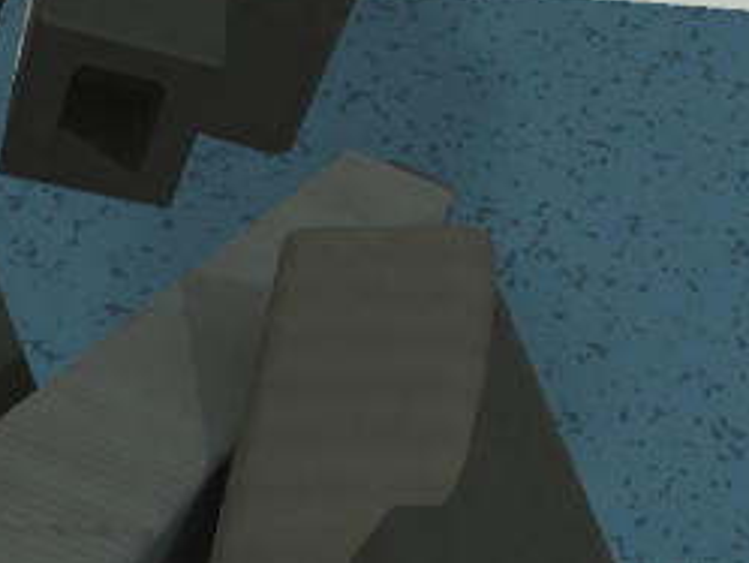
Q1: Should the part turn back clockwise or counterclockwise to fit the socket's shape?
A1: clockwise

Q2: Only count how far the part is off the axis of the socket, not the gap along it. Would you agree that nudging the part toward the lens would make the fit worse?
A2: No

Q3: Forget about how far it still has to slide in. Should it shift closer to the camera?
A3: Yes

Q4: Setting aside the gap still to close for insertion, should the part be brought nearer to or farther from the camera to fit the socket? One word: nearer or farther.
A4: nearer

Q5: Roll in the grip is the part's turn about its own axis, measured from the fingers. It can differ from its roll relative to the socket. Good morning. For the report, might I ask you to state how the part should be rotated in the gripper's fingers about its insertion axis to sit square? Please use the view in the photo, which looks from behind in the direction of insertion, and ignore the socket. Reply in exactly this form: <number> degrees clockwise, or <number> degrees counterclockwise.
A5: 23 degrees counterclockwise

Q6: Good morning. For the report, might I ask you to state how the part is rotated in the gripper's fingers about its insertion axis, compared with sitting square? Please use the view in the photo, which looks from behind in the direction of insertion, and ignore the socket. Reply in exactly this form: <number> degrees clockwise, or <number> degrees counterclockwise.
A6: 23 degrees clockwise

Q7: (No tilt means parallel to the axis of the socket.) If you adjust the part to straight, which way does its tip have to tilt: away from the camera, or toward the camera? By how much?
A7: Toward the camera, 28 degrees

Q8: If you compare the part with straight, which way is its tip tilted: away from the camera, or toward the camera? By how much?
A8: Away from the camera, 28 degrees

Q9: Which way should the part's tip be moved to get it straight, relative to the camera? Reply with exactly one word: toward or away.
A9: toward

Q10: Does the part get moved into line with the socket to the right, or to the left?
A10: left

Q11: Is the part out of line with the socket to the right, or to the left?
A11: right

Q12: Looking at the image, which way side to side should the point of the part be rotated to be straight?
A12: Left
